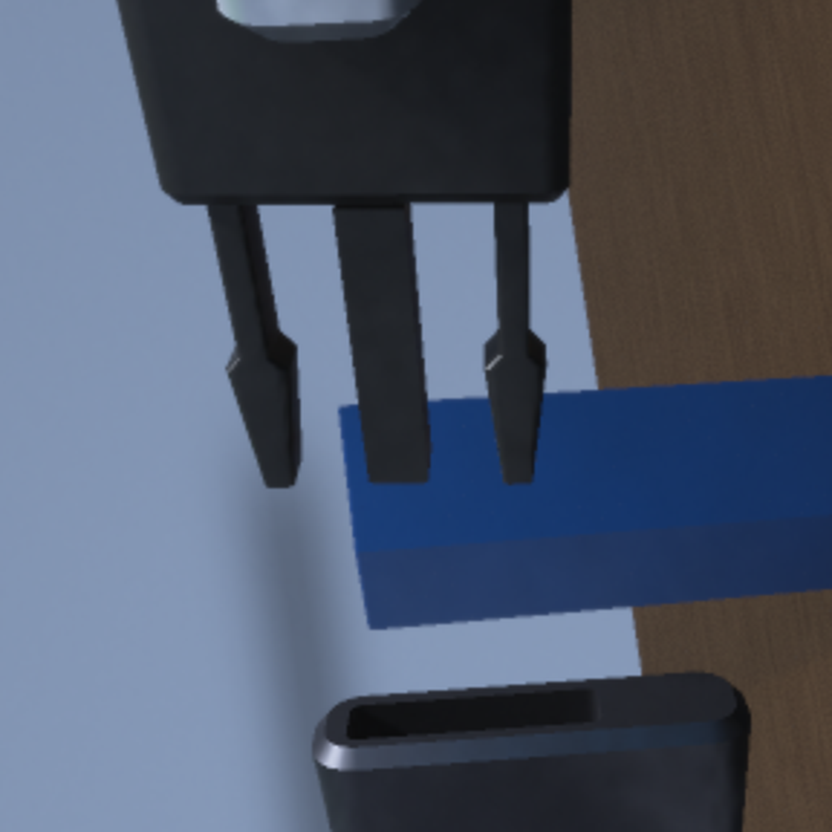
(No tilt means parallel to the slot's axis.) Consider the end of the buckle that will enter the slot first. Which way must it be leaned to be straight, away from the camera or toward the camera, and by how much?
Toward the camera, 8°

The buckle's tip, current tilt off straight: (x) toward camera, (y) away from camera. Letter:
y

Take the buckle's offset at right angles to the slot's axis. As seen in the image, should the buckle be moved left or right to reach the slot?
Right

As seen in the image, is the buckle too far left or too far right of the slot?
Too far left

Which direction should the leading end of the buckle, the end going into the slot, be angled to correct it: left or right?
right

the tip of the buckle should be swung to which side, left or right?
right

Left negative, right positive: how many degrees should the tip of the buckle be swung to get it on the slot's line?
2°
